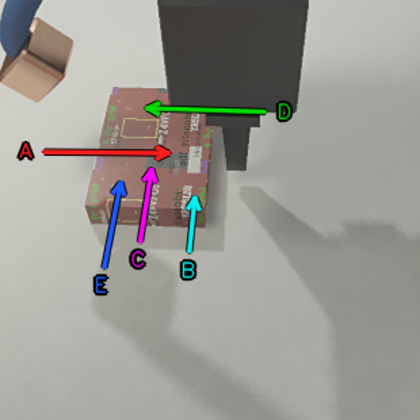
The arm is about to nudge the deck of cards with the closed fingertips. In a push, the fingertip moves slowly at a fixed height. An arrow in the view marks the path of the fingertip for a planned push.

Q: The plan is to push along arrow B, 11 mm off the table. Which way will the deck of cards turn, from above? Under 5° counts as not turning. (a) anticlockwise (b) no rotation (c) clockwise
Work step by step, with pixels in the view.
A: The push goes from (189, 251) to (194, 198).
In the view, it goes mostly up.
The center of mass is at (155, 153).
The push's line passes right of the center of mass.
Pushing up, right of the center of mass, turns it counterclockwise.
Answer: a
